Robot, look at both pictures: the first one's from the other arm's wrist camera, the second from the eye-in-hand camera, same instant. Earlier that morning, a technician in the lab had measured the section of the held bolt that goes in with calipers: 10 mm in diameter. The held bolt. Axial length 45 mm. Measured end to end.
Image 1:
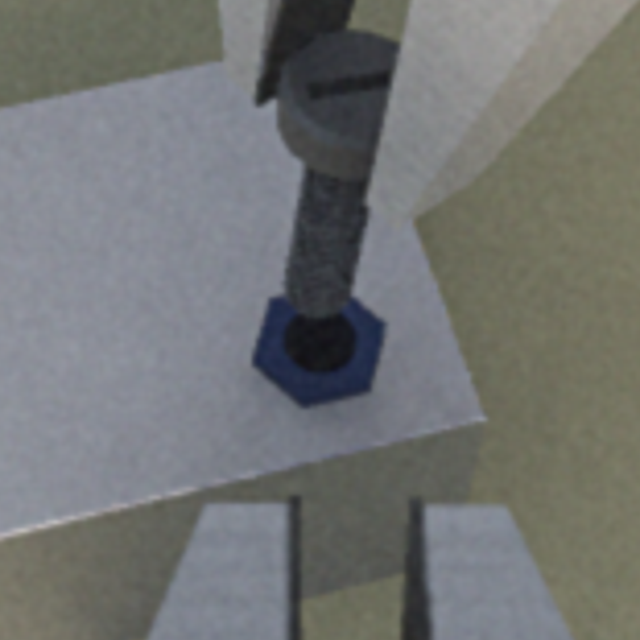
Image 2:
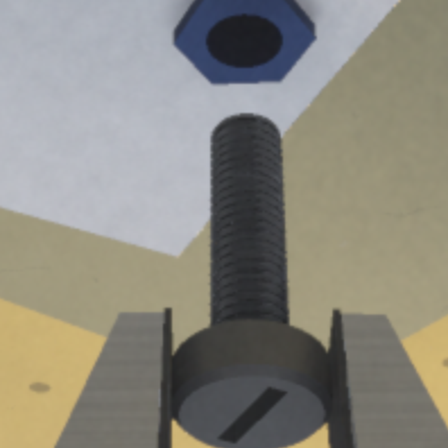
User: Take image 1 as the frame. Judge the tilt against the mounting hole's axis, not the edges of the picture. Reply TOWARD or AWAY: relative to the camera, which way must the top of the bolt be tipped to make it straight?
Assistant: TOWARD
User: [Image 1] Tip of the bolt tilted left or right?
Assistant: Left
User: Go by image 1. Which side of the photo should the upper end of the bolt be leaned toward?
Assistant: The left.
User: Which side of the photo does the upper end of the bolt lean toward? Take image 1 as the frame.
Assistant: The right.
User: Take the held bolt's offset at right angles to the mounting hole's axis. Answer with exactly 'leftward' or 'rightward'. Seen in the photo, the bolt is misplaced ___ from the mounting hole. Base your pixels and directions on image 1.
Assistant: leftward
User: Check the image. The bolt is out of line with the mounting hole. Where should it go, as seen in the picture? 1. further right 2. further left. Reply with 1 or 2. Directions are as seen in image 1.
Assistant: 1
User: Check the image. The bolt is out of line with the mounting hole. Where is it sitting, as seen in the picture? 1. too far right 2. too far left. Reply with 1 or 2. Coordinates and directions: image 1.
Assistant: 2
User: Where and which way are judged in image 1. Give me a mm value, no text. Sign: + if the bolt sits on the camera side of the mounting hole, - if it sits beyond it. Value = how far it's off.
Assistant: 1.3
